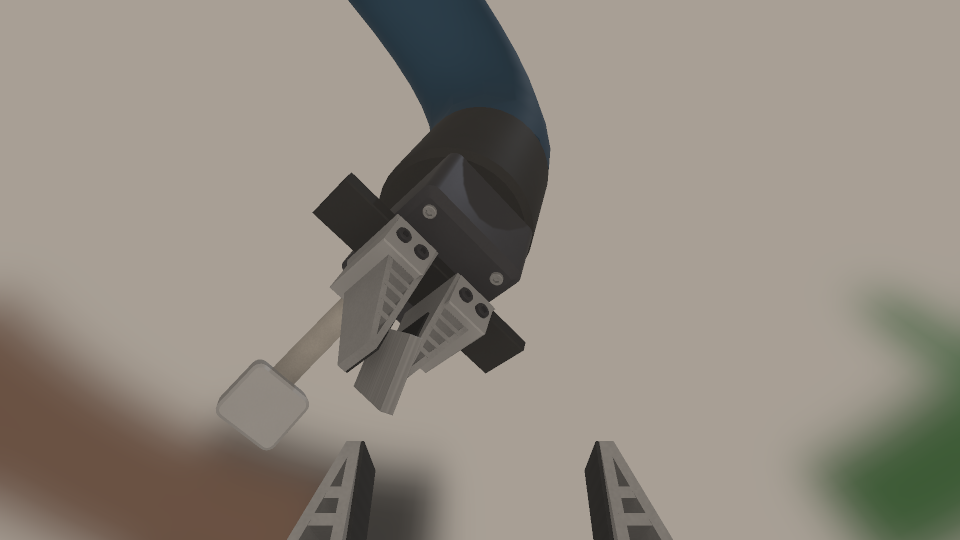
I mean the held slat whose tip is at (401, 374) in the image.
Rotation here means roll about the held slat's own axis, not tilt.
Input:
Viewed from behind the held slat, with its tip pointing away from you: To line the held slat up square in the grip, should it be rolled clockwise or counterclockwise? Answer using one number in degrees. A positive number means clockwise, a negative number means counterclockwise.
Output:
-20
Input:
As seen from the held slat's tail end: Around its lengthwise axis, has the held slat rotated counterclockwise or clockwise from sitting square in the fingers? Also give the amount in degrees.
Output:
20° clockwise
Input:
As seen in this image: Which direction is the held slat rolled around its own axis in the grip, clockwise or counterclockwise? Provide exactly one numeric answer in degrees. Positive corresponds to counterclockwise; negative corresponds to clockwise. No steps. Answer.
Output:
20
